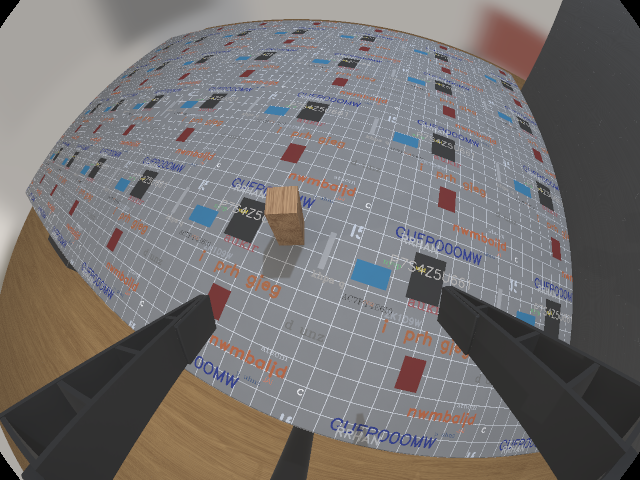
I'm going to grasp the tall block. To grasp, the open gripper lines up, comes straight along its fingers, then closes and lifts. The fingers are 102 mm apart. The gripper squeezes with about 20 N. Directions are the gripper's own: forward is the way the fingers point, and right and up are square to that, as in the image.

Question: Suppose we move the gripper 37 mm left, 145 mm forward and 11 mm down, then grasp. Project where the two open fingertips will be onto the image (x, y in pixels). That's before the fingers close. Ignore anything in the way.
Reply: (240, 254) and (337, 251)

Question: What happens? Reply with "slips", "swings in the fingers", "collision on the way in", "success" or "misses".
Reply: misses

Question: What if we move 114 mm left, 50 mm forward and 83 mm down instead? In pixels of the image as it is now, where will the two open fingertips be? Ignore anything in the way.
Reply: (149, 356) and (248, 372)

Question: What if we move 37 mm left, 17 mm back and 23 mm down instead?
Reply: (148, 360) and (362, 378)

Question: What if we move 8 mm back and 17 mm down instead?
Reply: (215, 351) and (440, 344)

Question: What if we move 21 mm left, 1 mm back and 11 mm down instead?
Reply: (181, 329) and (395, 331)

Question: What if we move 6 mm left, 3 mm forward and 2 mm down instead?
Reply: (205, 311) and (423, 305)

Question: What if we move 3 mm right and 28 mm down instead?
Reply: (231, 359) and (435, 351)

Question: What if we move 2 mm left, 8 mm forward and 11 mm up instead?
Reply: (211, 283) and (430, 275)
